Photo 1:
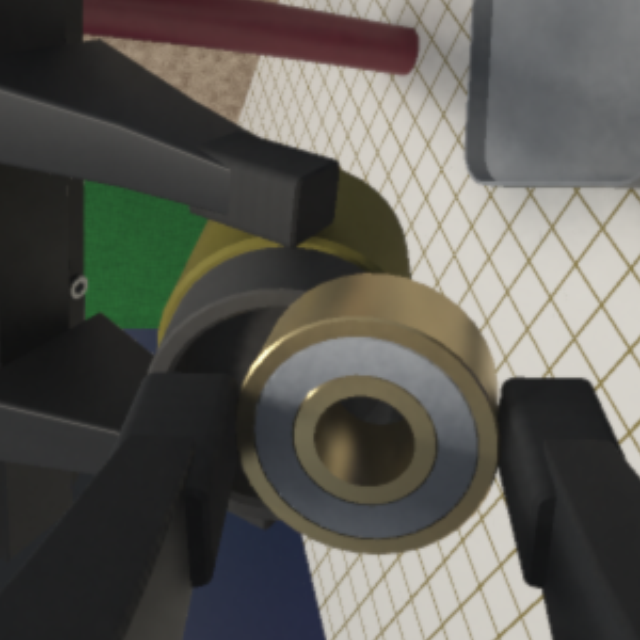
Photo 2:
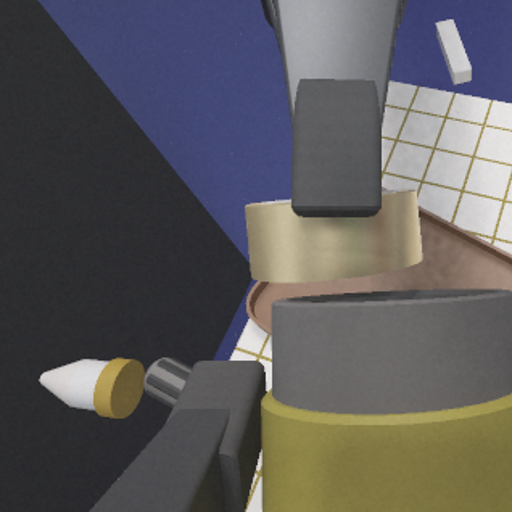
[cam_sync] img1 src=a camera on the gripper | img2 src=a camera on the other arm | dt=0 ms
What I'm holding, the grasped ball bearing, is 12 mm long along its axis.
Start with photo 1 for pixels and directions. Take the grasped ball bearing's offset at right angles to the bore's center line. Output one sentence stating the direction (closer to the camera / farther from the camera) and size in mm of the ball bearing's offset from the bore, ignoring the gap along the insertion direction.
The ball bearing is 8 mm closer to the camera.
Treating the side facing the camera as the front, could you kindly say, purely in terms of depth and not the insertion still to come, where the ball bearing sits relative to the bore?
In front of it
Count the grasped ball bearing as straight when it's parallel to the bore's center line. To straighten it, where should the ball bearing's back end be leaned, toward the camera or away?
It should be leaned away from the camera.
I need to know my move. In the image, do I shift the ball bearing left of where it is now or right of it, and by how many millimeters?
Left of it, 12 mm
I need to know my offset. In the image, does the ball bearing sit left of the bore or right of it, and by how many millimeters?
Right of it, 12 mm
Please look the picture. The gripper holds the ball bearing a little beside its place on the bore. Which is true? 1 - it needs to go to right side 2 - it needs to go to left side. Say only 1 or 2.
2
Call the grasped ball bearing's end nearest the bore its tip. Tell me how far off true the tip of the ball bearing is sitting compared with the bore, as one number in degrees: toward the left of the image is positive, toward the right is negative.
-8.7°
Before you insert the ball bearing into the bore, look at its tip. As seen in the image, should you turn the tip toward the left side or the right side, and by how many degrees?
The left side, 8.7 degrees
